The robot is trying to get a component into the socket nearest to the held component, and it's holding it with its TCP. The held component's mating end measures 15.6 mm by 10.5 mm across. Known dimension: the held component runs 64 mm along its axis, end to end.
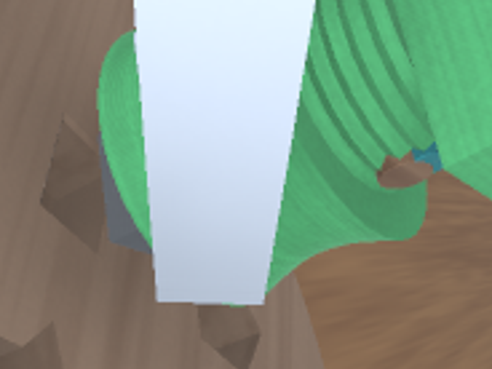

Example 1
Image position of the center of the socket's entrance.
(83, 184)

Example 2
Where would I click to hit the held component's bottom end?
(130, 197)

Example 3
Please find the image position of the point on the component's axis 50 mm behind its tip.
(474, 20)

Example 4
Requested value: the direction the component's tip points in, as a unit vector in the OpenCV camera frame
[-0.78, 0.39, 0.49]

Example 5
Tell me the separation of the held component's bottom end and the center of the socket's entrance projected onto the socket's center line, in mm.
3.7 mm

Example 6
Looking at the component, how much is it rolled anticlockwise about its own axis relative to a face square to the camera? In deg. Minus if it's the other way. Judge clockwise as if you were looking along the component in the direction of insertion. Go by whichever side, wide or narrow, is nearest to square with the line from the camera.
-32

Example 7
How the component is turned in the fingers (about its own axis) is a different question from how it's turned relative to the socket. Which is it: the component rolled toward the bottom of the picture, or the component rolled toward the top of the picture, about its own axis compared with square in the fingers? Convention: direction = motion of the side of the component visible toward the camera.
Down

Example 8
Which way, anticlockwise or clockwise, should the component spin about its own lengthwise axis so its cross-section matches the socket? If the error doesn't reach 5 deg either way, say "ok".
Clockwise

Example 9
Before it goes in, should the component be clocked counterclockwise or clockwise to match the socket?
clockwise

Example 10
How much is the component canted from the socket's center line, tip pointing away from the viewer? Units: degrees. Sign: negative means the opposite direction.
4

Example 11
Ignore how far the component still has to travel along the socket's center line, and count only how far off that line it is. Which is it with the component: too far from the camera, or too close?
Too far from the camera, 2.7 mm.

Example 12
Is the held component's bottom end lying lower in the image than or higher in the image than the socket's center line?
Lower

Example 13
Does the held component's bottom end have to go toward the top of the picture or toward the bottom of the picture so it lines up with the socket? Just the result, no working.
Up
